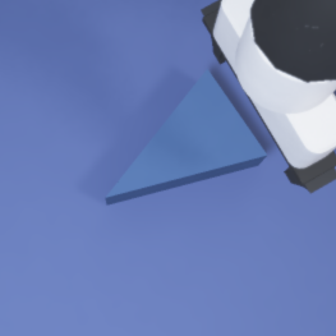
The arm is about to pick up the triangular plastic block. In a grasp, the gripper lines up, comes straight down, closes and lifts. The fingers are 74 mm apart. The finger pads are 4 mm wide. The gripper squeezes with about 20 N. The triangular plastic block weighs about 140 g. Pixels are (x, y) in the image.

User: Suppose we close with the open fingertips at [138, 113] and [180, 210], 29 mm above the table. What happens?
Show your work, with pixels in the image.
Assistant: Way in: clear.
The fingers overlap it by 10 mm from their tips.
Width at the pads: 32 mm
Once gripped, the pads press on it about 20° from head-on.
Weight: about 140 g
Center of mass: [191, 145], 27 mm horizontally from the middle of where it's gripped
The pads can hold that.
Answer: It's held firmly, and lifts cleanly.
